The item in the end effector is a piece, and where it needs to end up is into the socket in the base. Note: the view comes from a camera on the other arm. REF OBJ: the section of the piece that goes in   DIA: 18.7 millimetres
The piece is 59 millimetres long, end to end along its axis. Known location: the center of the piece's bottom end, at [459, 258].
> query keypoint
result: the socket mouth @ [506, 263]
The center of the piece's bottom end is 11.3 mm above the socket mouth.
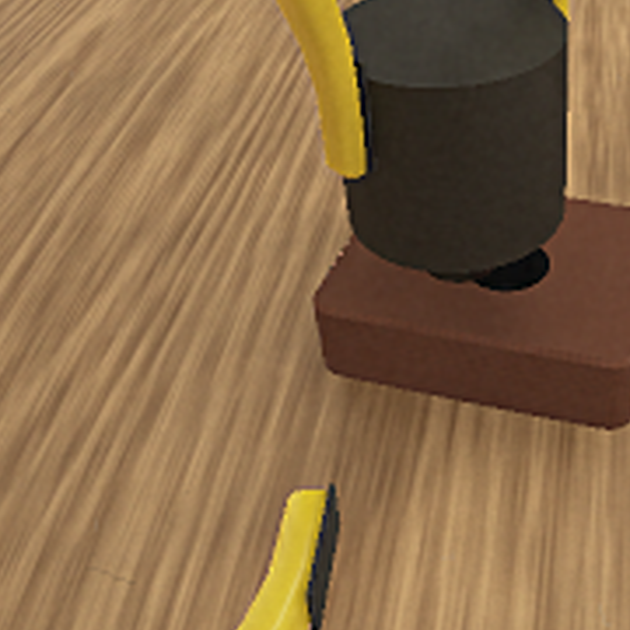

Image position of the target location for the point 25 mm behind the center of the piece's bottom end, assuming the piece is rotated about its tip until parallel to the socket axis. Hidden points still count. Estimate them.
[454, 169]
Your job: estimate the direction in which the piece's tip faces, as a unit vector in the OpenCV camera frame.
[0.02, 0.74, 0.67]
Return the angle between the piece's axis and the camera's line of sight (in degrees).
51
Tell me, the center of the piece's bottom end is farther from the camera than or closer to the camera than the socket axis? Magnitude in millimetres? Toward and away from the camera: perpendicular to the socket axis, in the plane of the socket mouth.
10.9 mm closer
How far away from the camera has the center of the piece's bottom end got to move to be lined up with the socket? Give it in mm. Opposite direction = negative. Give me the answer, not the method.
10.9
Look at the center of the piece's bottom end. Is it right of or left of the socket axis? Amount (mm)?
11.3 mm left
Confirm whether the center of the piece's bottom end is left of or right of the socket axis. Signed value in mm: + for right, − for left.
-11.3
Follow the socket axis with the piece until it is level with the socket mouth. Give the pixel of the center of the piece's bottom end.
[461, 294]
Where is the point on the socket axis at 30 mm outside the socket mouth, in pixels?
[504, 163]
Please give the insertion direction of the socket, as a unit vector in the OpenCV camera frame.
[0.02, 0.74, 0.67]
